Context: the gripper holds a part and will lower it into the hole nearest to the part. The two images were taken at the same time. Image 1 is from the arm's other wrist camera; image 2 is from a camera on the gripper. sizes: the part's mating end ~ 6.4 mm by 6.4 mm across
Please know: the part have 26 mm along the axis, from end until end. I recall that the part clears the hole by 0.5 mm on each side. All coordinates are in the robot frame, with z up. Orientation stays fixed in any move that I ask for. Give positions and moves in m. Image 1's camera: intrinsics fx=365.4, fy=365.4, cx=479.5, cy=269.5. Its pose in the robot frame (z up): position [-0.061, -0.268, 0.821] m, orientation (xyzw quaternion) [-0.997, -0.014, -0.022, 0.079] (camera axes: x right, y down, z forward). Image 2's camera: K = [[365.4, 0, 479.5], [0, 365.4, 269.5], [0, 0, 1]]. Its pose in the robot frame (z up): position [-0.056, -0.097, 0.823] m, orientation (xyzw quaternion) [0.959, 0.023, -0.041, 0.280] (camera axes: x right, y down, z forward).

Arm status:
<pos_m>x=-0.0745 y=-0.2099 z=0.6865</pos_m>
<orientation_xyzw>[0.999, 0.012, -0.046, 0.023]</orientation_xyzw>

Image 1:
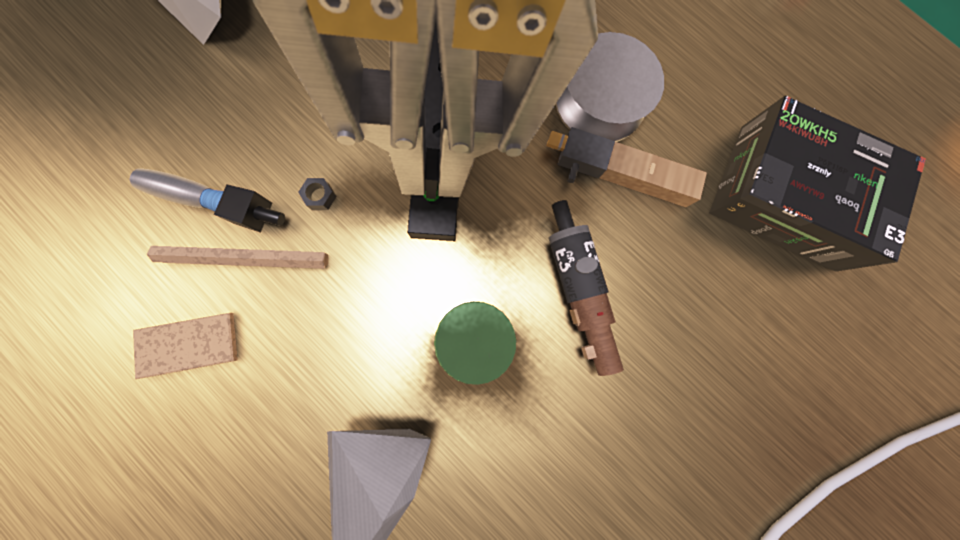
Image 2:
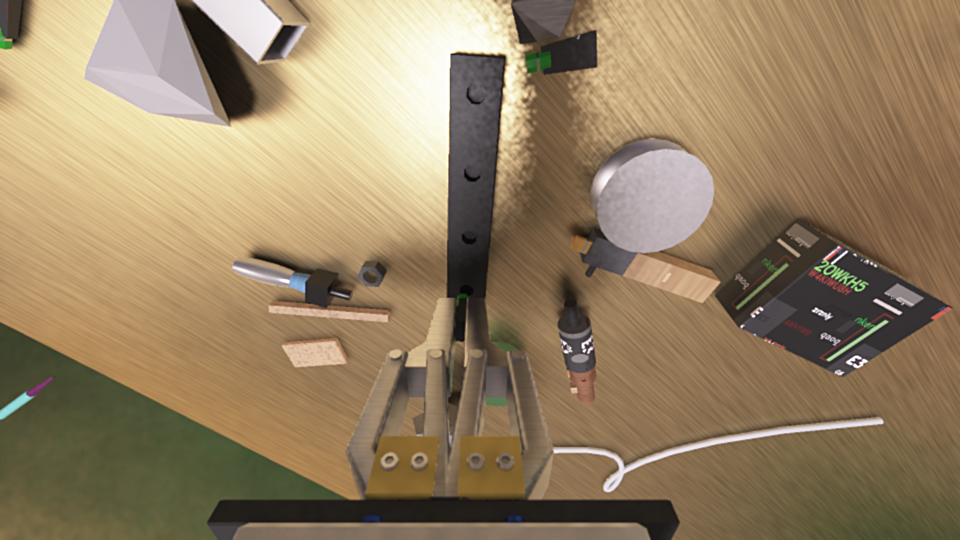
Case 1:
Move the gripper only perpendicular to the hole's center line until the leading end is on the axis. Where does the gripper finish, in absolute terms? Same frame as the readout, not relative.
x=-0.0735 y=-0.2088 z=0.6865
